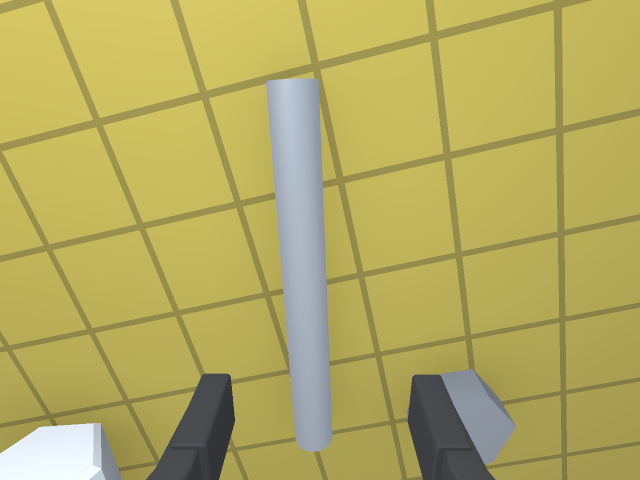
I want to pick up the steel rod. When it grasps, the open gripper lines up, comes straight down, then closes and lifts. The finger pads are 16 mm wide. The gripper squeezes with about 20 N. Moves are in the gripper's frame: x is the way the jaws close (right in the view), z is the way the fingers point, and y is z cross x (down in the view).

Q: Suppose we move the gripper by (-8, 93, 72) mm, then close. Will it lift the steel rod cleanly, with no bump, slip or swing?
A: No

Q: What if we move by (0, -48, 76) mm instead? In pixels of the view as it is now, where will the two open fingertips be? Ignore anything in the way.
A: (262, 190) and (381, 190)

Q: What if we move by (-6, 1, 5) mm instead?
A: (218, 387) and (387, 388)

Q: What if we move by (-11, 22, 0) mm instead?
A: (206, 452) and (371, 453)

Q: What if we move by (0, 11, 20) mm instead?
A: (247, 382) and (395, 383)

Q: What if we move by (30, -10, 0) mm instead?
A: (330, 370) and (512, 371)

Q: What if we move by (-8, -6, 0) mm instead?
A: (204, 382) and (384, 383)
